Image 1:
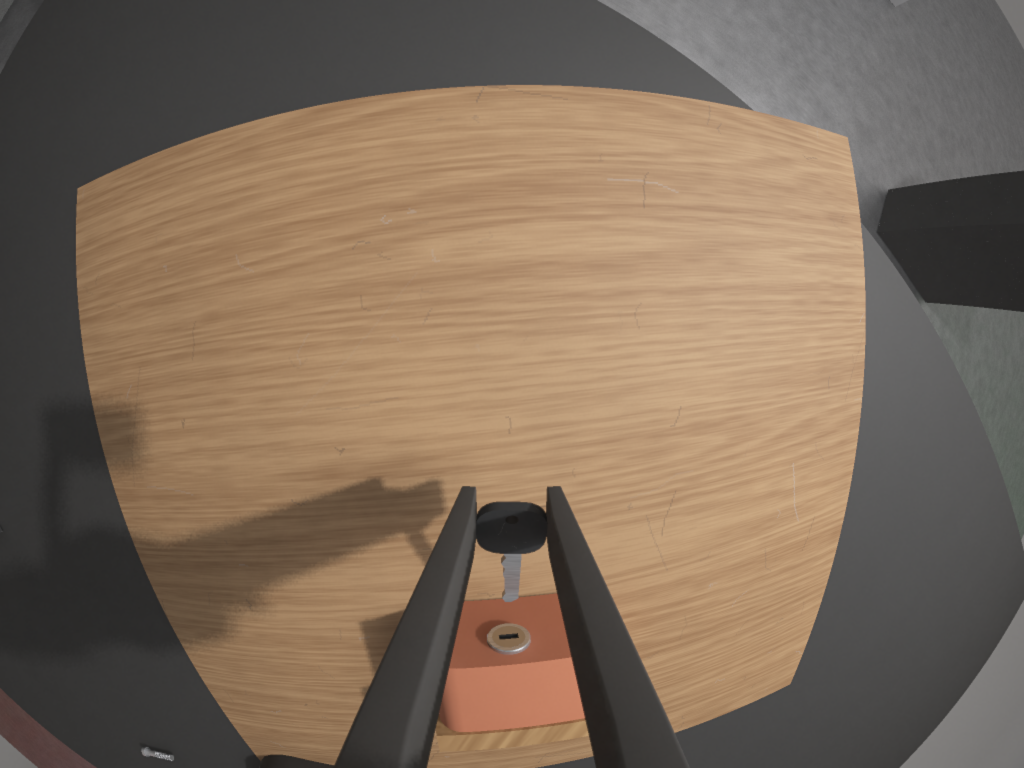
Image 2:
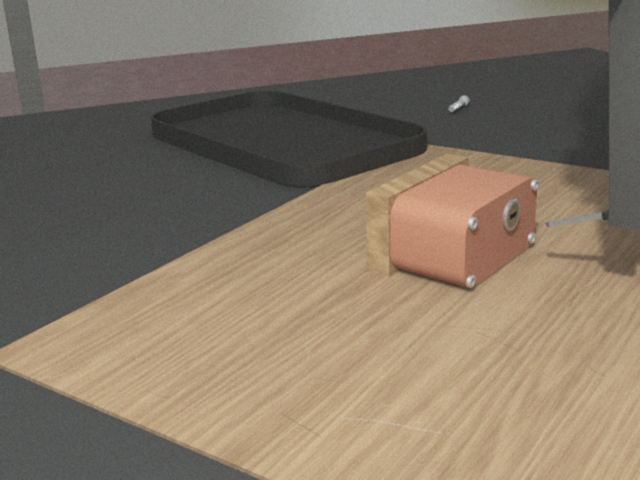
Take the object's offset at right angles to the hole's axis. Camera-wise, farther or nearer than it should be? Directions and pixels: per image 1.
Farther

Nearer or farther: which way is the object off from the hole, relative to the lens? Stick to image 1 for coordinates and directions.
Farther

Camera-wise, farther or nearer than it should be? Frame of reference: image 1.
Farther

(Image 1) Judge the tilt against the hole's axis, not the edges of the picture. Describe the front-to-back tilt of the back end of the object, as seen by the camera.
Leaning toward the camera

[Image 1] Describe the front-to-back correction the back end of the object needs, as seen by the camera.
Leaning away from the camera

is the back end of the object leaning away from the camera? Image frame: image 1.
no

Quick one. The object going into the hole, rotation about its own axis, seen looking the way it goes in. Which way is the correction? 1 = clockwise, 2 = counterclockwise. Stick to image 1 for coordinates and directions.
2

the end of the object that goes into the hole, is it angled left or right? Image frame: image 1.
left

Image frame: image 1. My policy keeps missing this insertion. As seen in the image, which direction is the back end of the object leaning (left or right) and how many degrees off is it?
Right, 2 degrees
